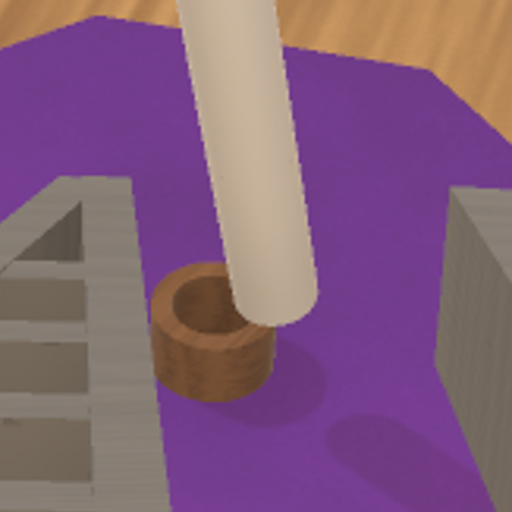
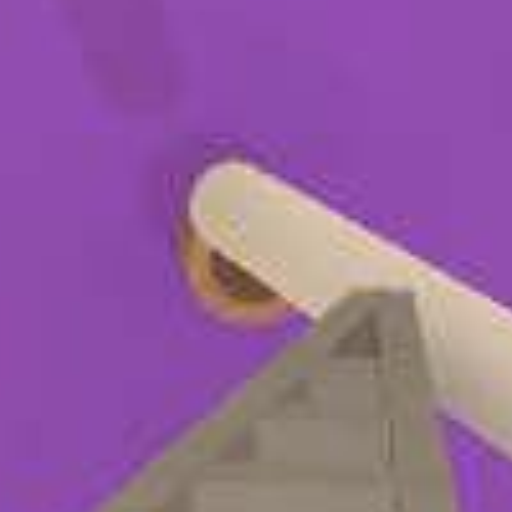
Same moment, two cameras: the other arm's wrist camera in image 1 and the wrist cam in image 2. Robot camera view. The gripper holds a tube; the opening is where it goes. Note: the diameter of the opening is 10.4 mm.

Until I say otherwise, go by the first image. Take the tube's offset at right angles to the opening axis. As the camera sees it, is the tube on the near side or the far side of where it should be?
the near side

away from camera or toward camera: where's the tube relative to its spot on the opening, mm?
toward camera, 5.8 mm

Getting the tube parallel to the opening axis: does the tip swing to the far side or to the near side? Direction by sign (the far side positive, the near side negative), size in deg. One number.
-5

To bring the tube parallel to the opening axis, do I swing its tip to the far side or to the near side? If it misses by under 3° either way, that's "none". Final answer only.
Near side
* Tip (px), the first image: (275, 294)
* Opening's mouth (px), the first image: (214, 305)
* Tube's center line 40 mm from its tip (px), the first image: (231, 38)
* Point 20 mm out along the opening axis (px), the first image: (222, 178)
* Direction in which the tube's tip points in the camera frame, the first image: [0.15, 0.63, 0.76]
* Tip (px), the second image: (232, 206)
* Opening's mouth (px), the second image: (253, 261)
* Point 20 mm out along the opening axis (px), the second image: (282, 308)
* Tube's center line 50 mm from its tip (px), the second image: (420, 324)
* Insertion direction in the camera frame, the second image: [-0.23, -0.34, 0.91]
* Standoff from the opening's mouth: 0.80 cm
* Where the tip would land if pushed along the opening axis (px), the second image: (222, 190)
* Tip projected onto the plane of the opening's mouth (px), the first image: (271, 343)

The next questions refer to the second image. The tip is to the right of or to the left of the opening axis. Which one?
Left
